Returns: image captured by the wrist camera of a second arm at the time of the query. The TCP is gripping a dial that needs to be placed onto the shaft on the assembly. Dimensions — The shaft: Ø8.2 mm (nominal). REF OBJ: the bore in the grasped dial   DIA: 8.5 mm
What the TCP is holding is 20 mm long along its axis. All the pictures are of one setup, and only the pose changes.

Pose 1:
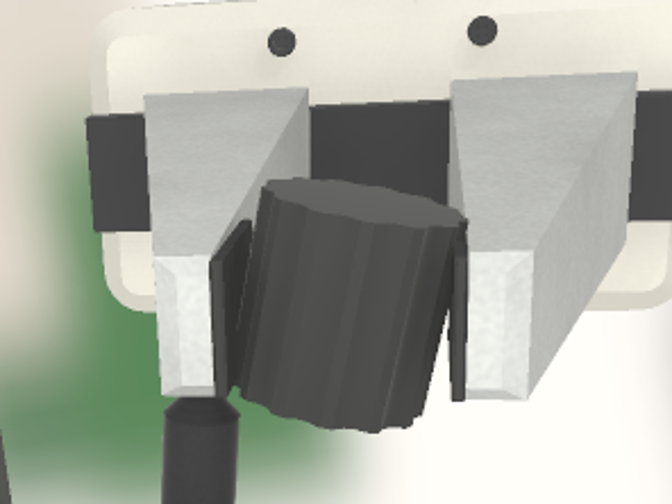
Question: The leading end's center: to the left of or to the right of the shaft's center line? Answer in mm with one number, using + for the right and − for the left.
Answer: 12.8
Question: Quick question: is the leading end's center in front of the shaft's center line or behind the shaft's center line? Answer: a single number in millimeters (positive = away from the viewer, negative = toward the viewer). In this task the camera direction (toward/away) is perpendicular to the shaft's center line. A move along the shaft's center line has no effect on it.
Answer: -0.6
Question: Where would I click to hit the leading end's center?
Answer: (324, 393)

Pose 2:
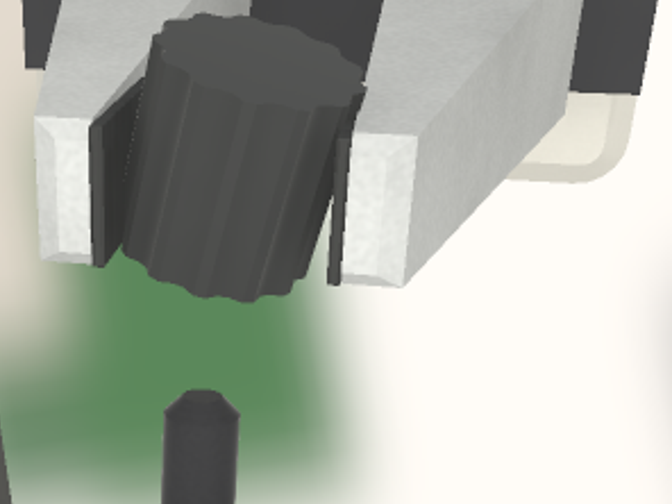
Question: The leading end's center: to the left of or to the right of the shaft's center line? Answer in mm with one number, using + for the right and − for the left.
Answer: 0.2
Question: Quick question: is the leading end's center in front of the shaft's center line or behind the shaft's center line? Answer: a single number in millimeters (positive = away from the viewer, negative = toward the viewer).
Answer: 1.7
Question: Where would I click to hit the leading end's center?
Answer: (211, 245)

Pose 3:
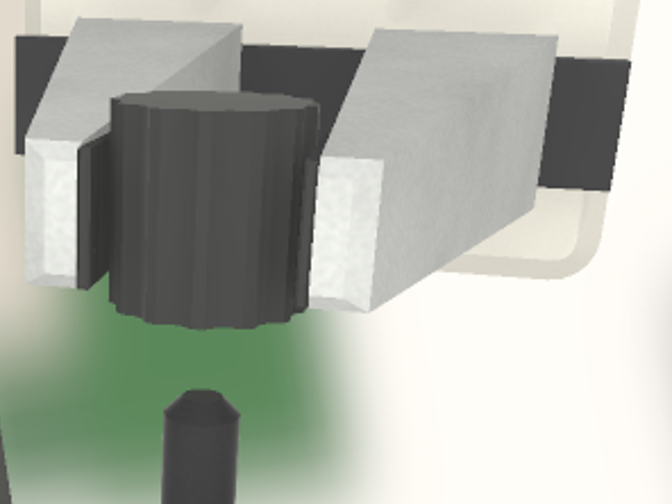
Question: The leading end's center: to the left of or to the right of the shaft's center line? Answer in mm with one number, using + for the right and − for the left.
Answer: 0.0
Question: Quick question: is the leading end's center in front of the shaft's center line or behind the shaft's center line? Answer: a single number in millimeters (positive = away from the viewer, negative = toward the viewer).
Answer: 0.1
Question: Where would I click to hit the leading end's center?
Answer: (206, 302)

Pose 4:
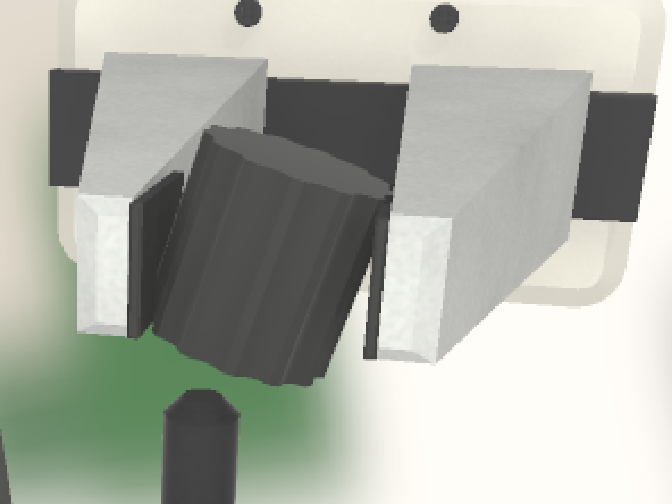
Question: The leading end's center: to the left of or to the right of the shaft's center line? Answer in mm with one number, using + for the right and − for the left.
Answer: 3.1
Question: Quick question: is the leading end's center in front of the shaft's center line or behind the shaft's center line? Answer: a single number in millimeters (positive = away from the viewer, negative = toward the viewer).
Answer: 3.0
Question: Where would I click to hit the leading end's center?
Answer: (234, 342)

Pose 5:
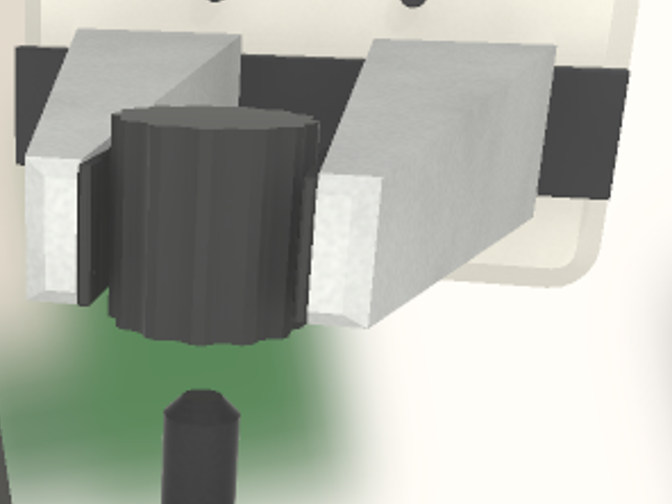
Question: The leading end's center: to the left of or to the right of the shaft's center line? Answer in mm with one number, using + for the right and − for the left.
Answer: 0.0
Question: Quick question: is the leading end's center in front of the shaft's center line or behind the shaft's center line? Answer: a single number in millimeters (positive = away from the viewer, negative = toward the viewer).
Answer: 0.0
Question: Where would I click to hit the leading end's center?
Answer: (206, 317)

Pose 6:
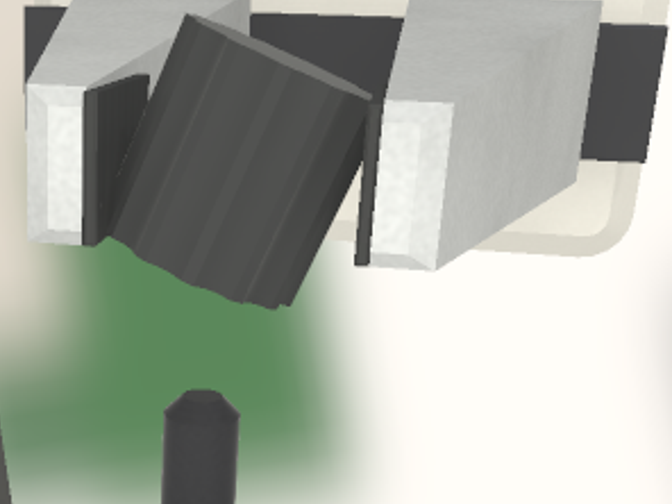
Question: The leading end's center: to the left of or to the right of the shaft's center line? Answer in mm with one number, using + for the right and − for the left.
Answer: -1.2
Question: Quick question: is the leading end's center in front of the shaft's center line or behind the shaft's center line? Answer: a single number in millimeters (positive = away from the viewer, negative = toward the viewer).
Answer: -5.9
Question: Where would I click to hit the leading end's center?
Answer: (196, 259)

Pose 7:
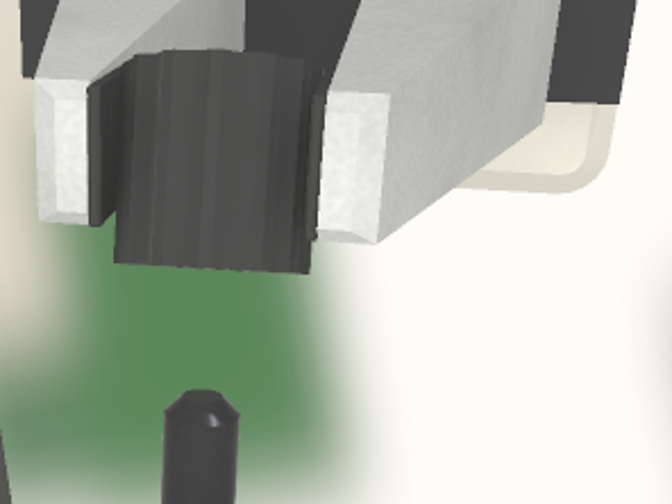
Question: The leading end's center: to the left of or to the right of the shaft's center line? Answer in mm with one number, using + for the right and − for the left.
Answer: 0.3
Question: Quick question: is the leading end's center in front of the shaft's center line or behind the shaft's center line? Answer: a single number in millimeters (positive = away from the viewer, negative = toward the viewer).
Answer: 1.7
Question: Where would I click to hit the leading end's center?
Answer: (211, 269)

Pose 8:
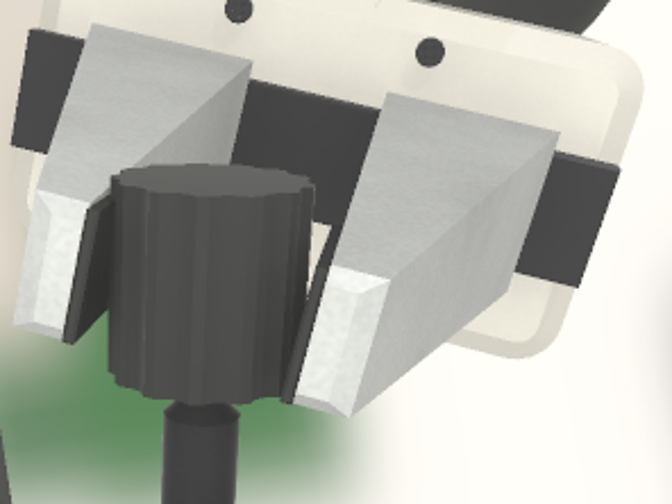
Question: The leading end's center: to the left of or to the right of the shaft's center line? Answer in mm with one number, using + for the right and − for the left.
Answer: 0.0
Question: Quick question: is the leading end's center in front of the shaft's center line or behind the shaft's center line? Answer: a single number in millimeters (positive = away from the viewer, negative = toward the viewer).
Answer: 0.0
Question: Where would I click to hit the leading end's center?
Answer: (203, 372)
